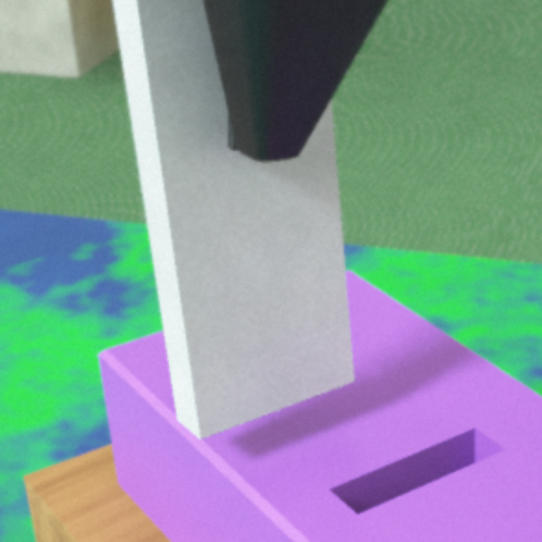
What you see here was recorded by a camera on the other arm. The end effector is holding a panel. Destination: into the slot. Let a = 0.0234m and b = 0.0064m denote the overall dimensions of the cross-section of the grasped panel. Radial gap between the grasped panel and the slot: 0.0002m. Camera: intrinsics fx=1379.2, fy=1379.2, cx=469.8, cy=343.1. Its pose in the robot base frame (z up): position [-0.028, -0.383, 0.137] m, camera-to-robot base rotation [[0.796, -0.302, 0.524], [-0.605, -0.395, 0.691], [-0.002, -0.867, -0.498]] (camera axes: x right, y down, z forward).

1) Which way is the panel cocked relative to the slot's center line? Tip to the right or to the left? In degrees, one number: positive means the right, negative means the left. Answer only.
2

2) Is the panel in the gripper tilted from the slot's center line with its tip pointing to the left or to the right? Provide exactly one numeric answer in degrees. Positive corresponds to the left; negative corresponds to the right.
-2

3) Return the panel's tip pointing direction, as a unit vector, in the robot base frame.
[0.00, -0.05, -1.00]

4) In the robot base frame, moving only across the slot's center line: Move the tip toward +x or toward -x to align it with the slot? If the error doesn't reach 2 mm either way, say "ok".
+x

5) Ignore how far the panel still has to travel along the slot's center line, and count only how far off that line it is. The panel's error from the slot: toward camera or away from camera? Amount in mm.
Away from camera, 8.7 mm.

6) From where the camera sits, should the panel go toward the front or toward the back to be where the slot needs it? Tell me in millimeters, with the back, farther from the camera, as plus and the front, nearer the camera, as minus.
-8.7 mm

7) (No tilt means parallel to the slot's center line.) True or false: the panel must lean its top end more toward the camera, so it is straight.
True

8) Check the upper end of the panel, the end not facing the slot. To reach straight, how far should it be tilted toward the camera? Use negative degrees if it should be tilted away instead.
3°

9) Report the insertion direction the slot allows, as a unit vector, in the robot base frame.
[0.00, 0.00, -1.00]

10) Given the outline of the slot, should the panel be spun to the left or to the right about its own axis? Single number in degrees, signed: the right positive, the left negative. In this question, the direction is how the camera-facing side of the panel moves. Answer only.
0
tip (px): (268, 401)
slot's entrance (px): (419, 469)
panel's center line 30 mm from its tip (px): (243, 190)
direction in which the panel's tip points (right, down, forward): [0.03, 0.89, 0.46]
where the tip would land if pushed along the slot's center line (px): (271, 441)
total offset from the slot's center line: 21.3 mm
